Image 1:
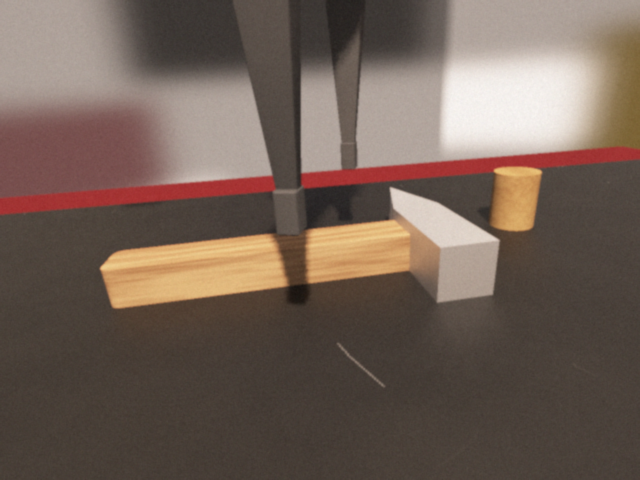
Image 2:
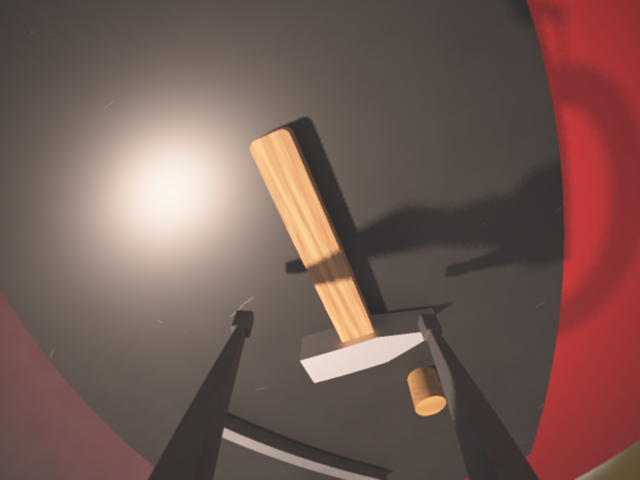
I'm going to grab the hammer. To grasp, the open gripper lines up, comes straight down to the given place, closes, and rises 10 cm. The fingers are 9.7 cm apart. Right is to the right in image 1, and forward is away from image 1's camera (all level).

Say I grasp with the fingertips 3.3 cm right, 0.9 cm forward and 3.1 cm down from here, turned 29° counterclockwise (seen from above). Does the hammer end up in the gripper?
Yes.
